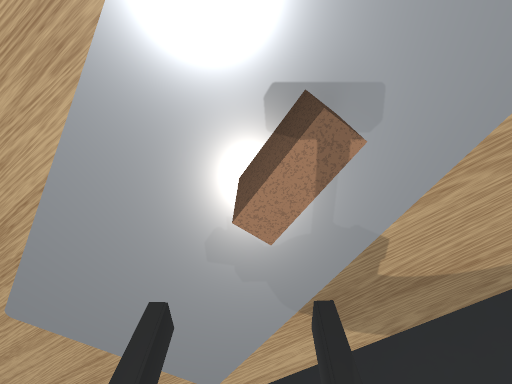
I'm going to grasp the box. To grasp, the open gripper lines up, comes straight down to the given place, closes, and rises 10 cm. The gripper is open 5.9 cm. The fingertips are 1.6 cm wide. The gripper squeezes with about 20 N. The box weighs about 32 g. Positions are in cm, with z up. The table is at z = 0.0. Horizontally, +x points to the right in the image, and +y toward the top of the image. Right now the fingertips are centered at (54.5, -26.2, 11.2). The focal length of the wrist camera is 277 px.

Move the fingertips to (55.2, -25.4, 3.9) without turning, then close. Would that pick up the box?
Yes.
